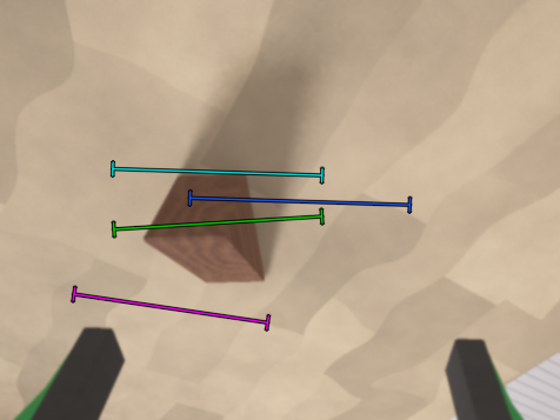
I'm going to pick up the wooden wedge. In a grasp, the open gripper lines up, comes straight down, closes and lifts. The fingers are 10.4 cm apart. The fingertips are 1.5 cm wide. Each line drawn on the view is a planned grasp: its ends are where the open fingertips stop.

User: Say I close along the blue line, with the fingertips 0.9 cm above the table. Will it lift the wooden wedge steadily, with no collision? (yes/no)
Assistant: no
